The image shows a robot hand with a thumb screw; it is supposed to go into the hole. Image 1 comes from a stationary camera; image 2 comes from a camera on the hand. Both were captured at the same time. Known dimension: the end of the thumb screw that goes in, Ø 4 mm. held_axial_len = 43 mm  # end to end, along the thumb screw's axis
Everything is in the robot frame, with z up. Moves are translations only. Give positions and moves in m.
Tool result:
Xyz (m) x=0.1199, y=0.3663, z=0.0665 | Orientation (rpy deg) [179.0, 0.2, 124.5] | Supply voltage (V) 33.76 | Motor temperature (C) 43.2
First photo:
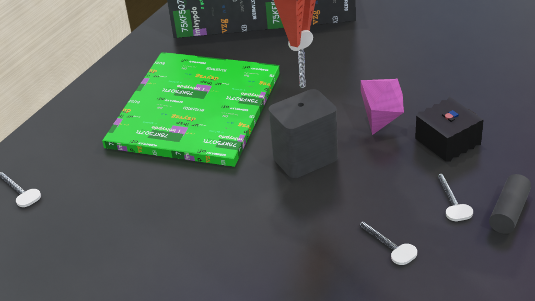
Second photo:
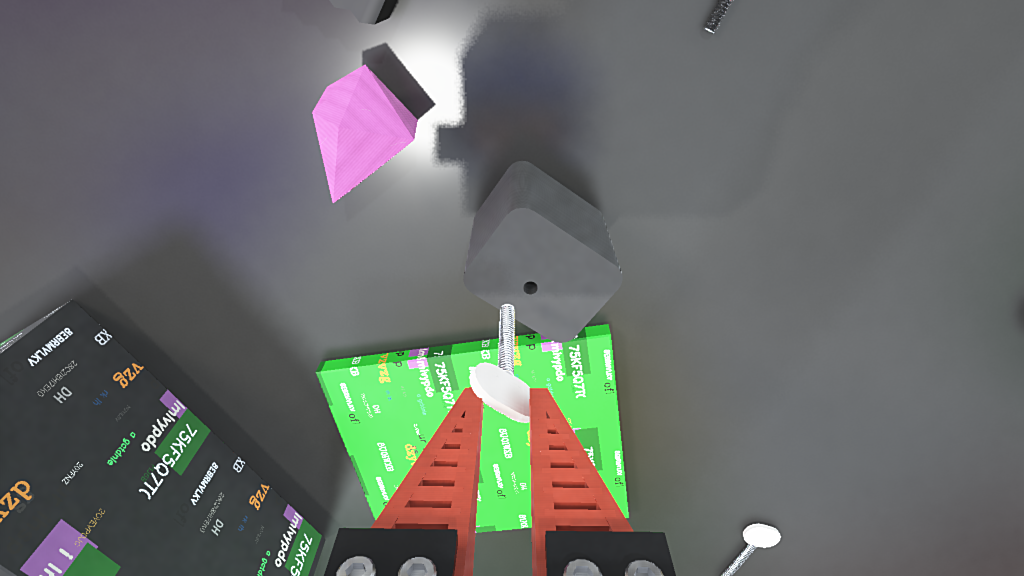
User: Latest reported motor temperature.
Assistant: 43.2 C
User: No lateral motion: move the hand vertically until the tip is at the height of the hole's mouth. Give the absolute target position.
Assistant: x=0.1199, y=0.3663, z=0.0558
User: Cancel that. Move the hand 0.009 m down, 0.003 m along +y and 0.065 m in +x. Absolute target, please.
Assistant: x=0.1849, y=0.3693, z=0.0575
